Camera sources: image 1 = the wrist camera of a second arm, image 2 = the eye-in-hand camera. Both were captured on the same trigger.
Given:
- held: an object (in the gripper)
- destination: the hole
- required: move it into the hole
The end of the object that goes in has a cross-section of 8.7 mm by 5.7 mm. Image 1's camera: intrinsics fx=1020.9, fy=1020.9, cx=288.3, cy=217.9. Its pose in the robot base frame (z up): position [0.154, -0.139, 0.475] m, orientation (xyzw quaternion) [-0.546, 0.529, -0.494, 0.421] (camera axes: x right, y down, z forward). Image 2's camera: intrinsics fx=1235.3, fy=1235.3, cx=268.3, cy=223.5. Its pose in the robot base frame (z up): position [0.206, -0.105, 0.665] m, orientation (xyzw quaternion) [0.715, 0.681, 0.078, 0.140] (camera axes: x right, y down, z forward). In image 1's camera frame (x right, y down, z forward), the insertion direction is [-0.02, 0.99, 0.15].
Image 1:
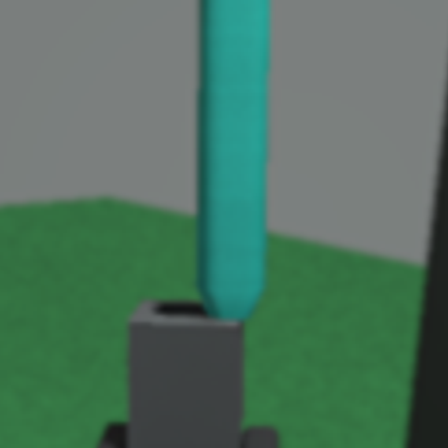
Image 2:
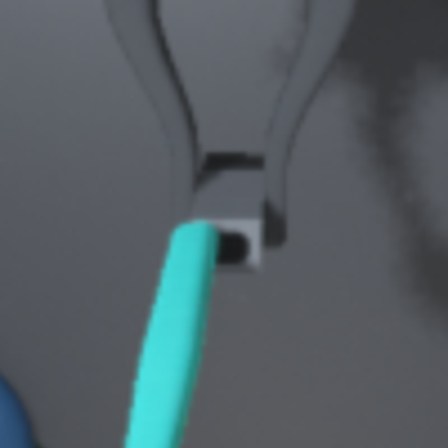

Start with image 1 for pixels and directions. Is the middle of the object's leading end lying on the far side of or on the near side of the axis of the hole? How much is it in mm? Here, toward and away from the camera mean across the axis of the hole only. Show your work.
Image 1: leading end at [229, 316], hole at [188, 309]
Image 2: leading end at [197, 231], hole at [226, 247]
Let g be the gap along the axis, d the offset away from image 1's camera, and s the offset to the right in image 1
s ≈ 5.2 mm
In image 1 it looks -0.8 mm out along the axis: 0.97 g + 0.24 d = -0.8
In image 2 it looks -2.4 mm out along the axis: 0.33 g + 0.92 d + 0.2 s = -2.4
Solving: g = 0.1 mm, d = -3.8 mm
Answer: Near side, 3.8 mm
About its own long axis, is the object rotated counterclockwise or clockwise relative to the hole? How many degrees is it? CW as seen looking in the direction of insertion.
Counterclockwise, 12°
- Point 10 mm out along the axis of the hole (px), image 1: [189, 232]
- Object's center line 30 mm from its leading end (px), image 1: [233, 72]
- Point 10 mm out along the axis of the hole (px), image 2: [223, 265]
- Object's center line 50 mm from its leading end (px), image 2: [176, 334]
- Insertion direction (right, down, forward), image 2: [0.01, -0.31, 0.95]
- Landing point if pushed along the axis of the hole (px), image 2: [197, 230]
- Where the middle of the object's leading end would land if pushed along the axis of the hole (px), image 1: [229, 317]
